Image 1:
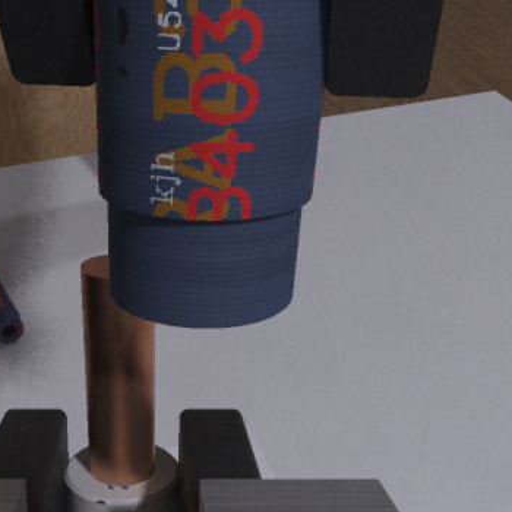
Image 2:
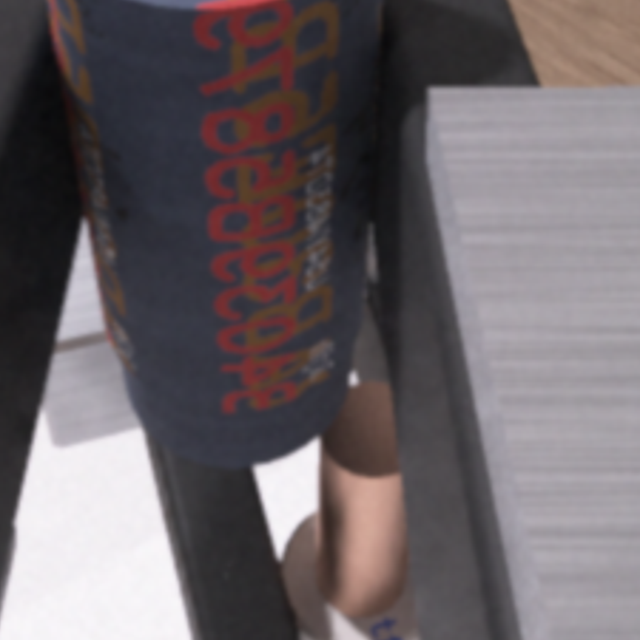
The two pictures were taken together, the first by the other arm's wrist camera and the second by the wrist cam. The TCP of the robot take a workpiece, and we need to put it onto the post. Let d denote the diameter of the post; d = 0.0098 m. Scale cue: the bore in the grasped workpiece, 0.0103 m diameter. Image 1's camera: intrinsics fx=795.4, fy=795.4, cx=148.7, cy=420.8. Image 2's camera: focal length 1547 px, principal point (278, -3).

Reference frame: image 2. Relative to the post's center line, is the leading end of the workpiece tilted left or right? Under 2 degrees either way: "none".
none

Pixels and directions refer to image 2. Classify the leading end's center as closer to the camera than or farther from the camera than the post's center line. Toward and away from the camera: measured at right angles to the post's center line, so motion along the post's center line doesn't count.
Farther

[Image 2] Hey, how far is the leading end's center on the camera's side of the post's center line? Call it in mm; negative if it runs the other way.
-6.4

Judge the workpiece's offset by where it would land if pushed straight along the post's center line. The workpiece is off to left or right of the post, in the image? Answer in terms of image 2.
Left

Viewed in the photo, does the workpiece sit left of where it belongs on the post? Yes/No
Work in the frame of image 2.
Yes

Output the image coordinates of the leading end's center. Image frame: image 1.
(200, 291)

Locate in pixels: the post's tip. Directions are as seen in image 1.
(117, 266)

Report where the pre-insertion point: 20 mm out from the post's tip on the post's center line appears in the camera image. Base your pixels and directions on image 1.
(114, 101)

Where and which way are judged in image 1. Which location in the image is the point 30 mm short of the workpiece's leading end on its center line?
(212, 8)

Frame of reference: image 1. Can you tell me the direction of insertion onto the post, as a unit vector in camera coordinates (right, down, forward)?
[0.00, 0.86, 0.51]

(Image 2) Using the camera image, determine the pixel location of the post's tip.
(372, 428)

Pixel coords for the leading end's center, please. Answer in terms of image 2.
(238, 363)

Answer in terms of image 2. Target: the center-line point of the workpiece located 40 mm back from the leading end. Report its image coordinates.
(221, 89)

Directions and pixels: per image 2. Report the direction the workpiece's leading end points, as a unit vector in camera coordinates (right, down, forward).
[0.01, 0.69, 0.72]

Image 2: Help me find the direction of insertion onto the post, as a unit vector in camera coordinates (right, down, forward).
[0.01, 0.69, 0.72]

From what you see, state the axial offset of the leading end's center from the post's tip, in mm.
0.2 mm

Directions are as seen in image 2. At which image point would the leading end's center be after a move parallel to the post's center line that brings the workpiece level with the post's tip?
(238, 365)

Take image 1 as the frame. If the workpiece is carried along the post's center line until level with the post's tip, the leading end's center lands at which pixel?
(200, 293)

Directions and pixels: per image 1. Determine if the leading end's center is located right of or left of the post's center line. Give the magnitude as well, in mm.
Right, 10.3 mm

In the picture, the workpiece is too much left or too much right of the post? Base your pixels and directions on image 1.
Too much right
